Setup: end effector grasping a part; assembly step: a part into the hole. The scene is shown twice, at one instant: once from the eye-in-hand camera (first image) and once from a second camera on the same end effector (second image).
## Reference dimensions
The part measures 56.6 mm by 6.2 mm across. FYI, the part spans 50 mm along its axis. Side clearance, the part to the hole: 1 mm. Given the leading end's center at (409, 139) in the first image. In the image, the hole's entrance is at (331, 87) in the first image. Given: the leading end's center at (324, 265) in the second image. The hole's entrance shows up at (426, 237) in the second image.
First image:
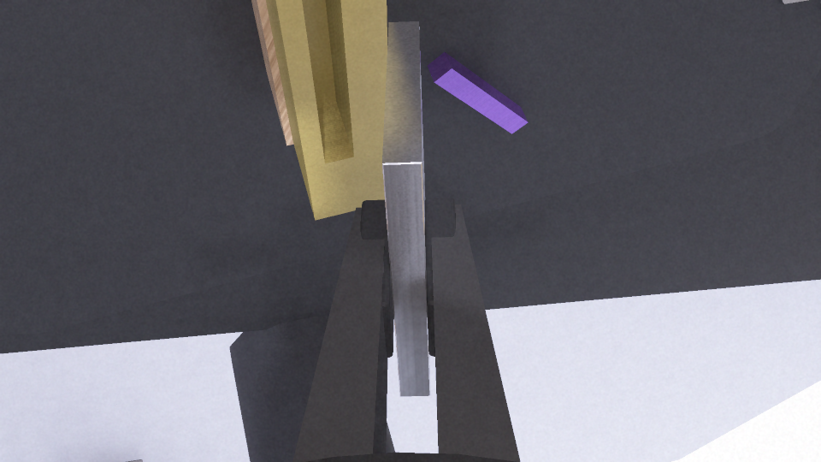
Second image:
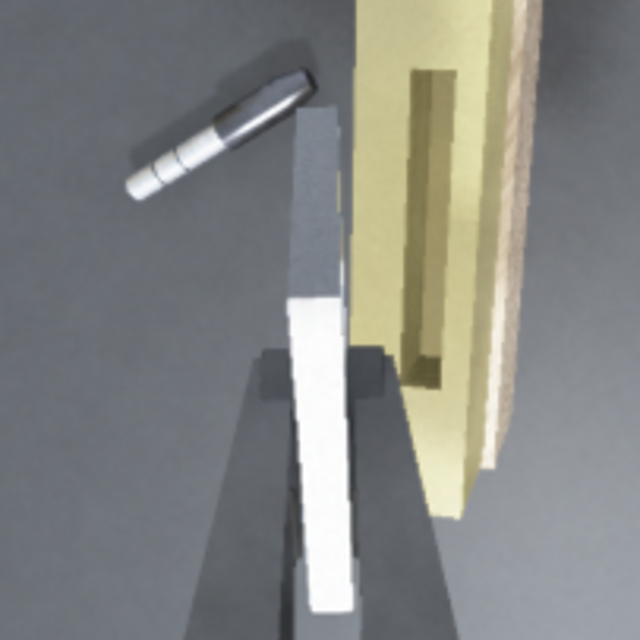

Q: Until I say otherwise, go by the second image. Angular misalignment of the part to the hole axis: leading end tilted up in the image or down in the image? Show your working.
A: Leading end at (324, 265)
50 mm back along its center line: (324, 472)
If it were straight, that would be at (211, 352)
The difference has a component of 122.8 px down in the image
At about 7.26 px/mm, that's 122.8 / 7.26 = 16.9 mm
Its tail end leans asin(16.9 / 50) = 20° that way, so its leading end points up in the image
Answer: up

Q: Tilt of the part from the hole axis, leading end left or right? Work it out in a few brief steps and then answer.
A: Leading end at (324, 265)
50 mm back along its center line: (324, 472)
If it were straight, that would be at (211, 352)
The difference has a component of 99.1 px right
At about 7.35 px/mm, that's 99.1 / 7.35 = 13.5 mm
Its tail end leans asin(13.5 / 50) = 16° that way, so its leading end points left
Answer: left

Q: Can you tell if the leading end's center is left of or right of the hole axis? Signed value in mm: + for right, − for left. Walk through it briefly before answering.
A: Leading end at (324, 265), hole at (426, 237)
Gap along the axis ≈ 20.9 mm
Pushed straight in, it lands at (356, 240)
Its miss has a component of 69.6 px left
Scale that way ≈ 5.29 px/mm
Offset = 69.6 / 5.29 = 13.2 mm
Answer: -13.2

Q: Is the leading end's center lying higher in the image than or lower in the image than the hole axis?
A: lower

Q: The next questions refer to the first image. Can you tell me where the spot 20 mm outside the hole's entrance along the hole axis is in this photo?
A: (352, 153)

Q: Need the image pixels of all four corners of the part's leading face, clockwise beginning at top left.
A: (388, 21), (419, 20), (426, 234), (401, 235)

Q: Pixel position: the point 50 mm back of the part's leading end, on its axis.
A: (409, 293)

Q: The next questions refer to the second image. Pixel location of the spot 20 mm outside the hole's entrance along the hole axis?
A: (402, 260)

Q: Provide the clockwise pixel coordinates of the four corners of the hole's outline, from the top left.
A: (410, 68), (456, 69), (440, 390), (399, 386)

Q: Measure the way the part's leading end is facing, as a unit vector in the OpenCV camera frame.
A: [0.00, -0.64, 0.77]

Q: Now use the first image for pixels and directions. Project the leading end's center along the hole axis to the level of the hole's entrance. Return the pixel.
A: (384, 71)

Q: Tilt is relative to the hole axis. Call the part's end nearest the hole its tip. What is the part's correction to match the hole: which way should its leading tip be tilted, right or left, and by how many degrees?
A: Left, 12 degrees

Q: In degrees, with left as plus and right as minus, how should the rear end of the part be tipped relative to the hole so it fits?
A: -12°
